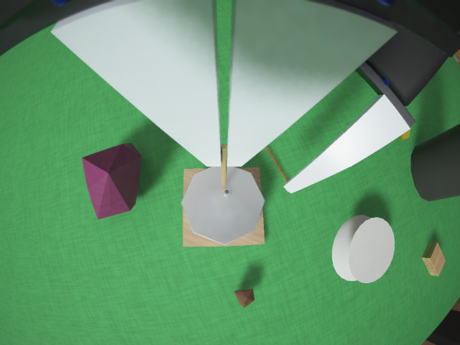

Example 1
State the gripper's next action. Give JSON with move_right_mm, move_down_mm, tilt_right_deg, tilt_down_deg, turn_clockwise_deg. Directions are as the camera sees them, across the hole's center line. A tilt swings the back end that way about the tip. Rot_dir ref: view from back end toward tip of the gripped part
{"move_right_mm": 2.1, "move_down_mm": 3.5, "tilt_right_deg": 1, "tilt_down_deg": 0, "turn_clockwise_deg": -2}
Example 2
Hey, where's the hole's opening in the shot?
(227, 191)
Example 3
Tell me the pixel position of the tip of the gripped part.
(224, 186)
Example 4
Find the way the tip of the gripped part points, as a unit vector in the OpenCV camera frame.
[0.00, 0.32, 0.95]
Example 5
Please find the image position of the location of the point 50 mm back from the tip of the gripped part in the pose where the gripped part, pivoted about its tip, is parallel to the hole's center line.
(226, 161)
